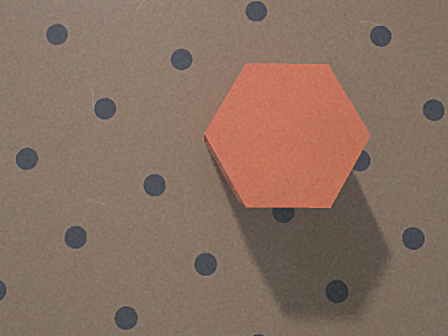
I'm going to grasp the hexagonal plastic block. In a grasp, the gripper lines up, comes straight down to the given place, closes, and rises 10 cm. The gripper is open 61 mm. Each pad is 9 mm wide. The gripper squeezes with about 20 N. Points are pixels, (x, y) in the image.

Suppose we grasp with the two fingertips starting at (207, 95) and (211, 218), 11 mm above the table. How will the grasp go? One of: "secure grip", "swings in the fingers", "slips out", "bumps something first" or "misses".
slips out
